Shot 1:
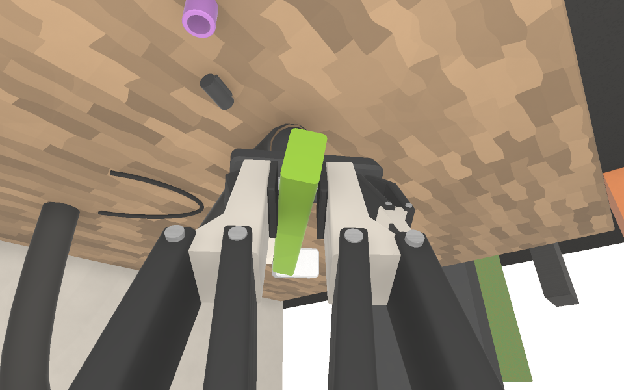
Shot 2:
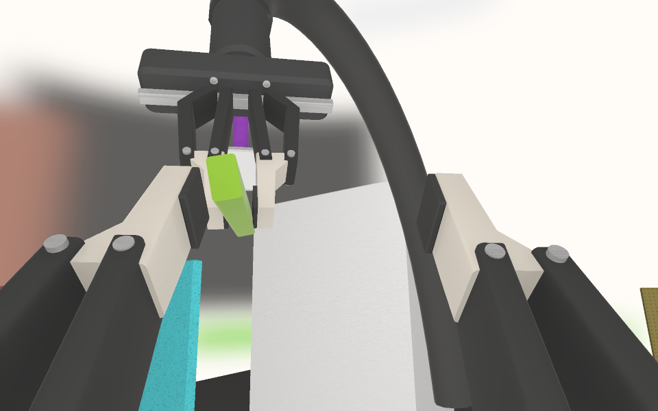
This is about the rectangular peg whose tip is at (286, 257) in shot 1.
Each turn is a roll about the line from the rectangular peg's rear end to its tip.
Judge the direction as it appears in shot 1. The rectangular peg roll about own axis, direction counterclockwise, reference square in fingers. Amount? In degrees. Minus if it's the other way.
-9
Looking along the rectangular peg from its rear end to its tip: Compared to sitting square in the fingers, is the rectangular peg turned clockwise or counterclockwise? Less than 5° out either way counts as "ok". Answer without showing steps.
Clockwise
